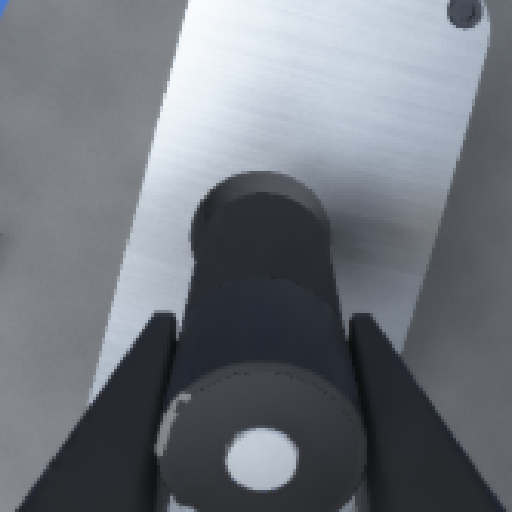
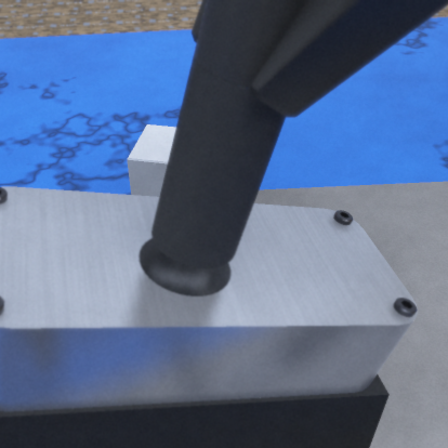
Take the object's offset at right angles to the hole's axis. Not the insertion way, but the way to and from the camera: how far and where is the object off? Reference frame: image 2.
1 mm too far from the camera
